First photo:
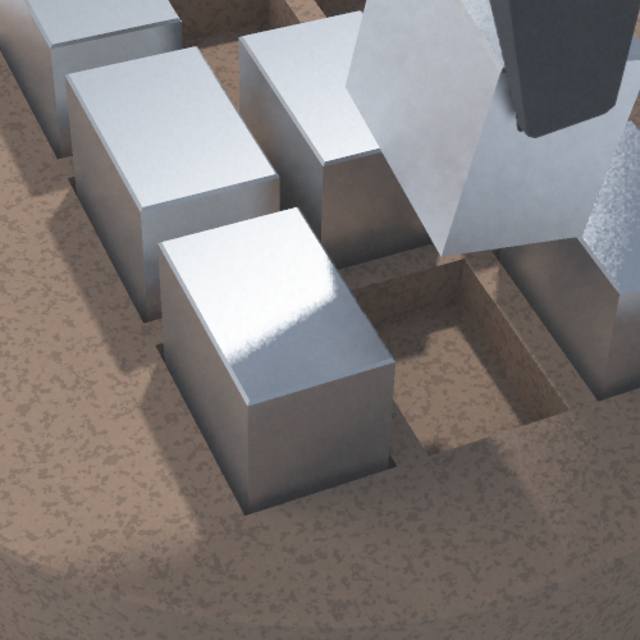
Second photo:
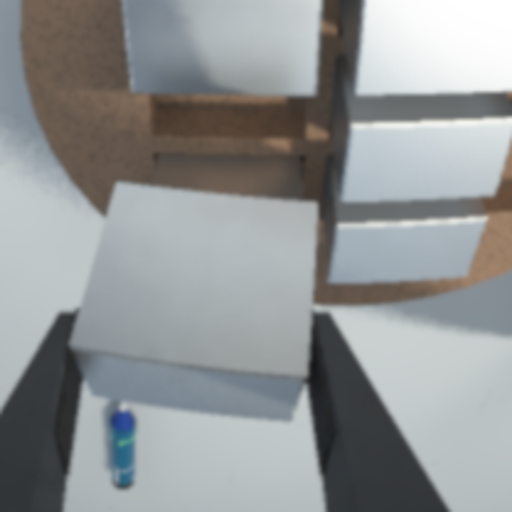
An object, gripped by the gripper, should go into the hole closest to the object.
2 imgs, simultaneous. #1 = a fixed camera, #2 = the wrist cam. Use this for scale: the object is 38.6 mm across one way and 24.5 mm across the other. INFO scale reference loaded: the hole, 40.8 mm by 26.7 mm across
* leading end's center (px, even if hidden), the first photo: (461, 162)
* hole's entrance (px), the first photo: (447, 352)
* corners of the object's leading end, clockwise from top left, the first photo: (348, 91), (478, 78), (576, 236), (442, 256)
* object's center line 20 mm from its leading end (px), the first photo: (492, 64)
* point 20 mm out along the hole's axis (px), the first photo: (455, 269)
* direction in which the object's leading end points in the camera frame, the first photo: [-0.27, 0.65, 0.71]
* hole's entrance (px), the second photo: (228, 98)
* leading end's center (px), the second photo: (216, 226)
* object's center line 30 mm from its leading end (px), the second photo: (193, 359)
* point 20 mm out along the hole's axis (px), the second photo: (225, 152)
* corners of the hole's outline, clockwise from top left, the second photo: (144, 54), (312, 56), (306, 138), (152, 136)
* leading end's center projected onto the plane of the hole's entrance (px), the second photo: (225, 94)
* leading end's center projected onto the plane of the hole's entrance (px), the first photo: (442, 357)
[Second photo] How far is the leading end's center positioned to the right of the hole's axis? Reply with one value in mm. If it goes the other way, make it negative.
-1
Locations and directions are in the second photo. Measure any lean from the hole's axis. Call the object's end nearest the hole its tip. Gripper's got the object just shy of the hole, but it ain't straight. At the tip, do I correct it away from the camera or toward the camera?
Away
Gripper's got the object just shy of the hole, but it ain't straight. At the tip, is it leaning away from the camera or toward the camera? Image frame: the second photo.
Toward
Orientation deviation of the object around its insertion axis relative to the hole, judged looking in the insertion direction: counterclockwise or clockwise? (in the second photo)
clockwise
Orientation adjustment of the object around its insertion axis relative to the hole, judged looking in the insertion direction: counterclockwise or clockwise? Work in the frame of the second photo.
counterclockwise
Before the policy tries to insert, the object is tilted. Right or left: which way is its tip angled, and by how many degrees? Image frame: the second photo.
Right, 4 degrees
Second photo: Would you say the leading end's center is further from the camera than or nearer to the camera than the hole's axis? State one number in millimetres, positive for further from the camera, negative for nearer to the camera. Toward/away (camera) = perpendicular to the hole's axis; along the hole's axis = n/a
-1
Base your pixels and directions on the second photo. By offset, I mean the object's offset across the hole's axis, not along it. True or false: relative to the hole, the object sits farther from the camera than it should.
False
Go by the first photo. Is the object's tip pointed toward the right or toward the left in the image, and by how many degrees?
Toward the left, 9°
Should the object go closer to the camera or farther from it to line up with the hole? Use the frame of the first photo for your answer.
Farther
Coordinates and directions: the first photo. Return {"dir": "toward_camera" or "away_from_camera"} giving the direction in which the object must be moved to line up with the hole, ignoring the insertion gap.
{"dir": "away_from_camera"}
